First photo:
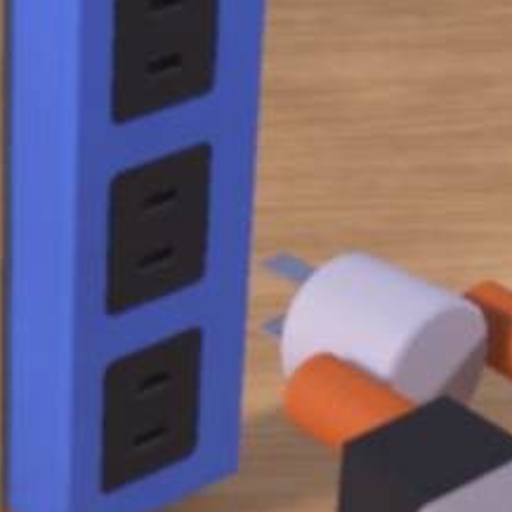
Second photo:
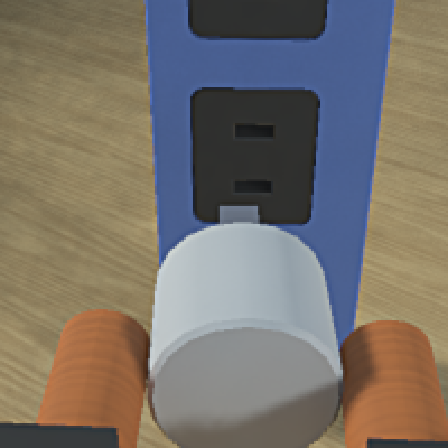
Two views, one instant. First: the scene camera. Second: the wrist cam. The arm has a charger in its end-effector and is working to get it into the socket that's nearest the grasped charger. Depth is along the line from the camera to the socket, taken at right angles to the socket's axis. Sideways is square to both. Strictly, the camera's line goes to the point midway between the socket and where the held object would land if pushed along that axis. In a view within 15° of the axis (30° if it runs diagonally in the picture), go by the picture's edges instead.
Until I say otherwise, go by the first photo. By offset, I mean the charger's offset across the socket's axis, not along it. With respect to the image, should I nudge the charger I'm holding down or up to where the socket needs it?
down

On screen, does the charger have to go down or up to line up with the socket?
Down

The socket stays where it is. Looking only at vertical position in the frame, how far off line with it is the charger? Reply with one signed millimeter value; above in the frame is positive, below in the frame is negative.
+0.7 mm

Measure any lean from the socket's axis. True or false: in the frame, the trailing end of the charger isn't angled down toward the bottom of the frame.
True

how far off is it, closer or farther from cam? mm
closer, 3.5 mm

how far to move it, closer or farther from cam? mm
farther, 3.5 mm

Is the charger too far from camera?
No
